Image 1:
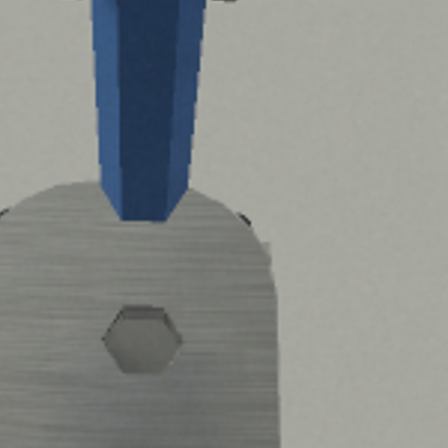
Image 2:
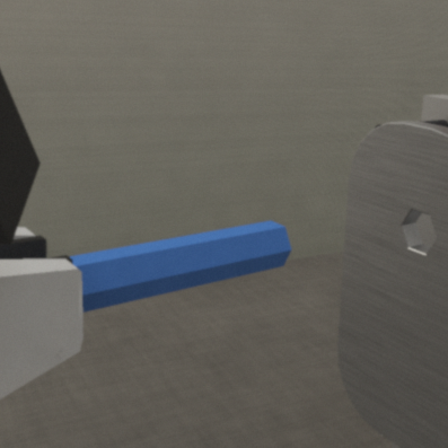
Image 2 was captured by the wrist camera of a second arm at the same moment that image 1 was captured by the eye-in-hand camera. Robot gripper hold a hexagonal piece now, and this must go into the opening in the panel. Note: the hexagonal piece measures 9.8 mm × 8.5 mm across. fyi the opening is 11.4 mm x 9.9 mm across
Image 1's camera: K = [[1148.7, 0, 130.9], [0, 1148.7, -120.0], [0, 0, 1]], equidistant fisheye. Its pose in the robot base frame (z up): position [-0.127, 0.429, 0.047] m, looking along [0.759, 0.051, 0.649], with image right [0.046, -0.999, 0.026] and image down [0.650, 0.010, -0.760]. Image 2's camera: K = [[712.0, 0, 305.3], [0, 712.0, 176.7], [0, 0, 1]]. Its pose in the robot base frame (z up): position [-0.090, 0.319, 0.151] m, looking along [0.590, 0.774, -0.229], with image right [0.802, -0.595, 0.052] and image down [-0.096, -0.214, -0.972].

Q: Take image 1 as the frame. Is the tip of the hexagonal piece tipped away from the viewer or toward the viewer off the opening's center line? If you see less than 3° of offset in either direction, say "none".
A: none
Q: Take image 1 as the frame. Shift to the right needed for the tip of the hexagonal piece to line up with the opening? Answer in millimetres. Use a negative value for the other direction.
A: 0.4
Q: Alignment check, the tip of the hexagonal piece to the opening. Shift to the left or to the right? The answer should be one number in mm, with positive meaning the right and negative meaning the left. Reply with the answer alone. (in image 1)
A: 0.4
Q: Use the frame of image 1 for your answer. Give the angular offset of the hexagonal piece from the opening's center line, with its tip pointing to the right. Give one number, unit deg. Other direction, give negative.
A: 0
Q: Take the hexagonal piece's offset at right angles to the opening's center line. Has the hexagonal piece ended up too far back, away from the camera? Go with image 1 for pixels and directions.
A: Yes
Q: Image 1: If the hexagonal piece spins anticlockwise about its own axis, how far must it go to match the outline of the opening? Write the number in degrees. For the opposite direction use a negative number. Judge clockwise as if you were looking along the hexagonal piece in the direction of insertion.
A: 0
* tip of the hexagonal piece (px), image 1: (144, 187)
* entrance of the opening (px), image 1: (143, 340)
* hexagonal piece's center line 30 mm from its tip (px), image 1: (147, 46)
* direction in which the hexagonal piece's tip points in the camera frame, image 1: [0.00, 0.65, 0.76]
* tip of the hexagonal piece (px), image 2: (277, 243)
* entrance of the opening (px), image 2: (418, 231)
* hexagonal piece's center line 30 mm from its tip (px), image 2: (145, 270)
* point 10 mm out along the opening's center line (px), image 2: (390, 238)
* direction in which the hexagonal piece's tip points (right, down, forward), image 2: [0.77, -0.11, 0.62]
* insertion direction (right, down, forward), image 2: [0.77, -0.11, 0.62]
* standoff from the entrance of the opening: 43.6 mm
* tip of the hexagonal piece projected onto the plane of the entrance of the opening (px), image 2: (418, 214)
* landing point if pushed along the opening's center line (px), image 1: (141, 312)
